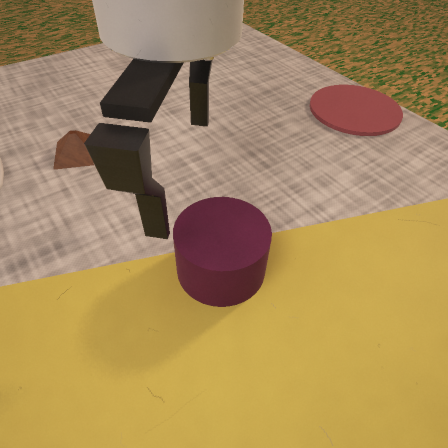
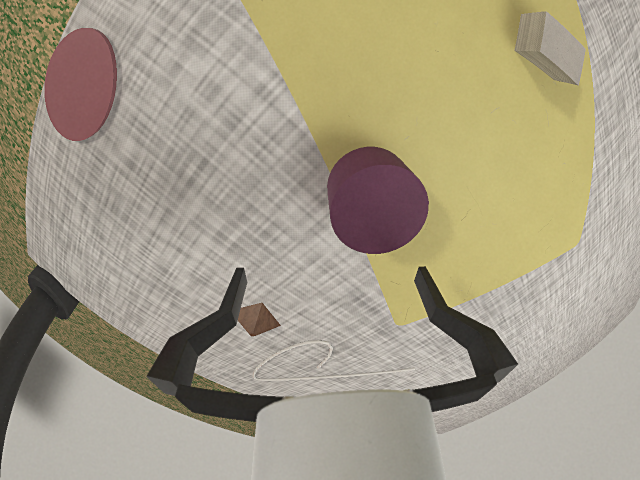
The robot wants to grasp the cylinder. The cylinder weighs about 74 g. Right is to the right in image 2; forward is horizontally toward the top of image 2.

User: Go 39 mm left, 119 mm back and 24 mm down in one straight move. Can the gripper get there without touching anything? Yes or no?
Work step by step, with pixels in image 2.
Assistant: Path of the gripper's tip: (333, 276) to (284, 350)
Height above the table: 53 mm to 28 mm
Nothing is in the way.
Answer: Yes
